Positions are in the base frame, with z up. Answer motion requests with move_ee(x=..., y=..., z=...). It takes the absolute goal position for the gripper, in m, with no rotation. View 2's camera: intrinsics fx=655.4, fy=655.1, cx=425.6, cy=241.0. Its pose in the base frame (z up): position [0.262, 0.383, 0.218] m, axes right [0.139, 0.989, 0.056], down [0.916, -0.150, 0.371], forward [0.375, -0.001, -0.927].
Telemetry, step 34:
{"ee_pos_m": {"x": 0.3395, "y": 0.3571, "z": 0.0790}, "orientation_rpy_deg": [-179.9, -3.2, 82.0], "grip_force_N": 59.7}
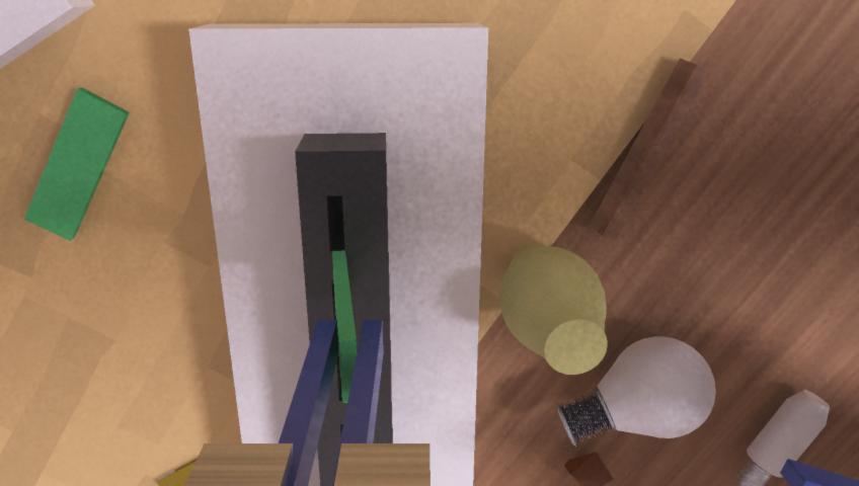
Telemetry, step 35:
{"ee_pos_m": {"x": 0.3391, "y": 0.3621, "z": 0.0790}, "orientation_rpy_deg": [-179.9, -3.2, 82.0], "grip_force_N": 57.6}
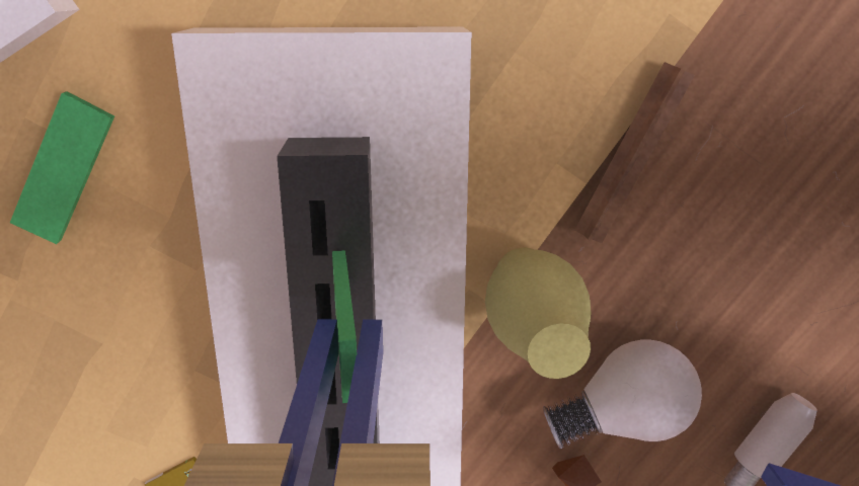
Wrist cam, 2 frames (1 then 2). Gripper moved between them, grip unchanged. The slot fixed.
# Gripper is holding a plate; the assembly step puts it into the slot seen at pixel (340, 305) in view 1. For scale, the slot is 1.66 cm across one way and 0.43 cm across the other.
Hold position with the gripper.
move_ee(x=0.3391, y=0.3621, z=0.0790)
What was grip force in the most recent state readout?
57.6 N
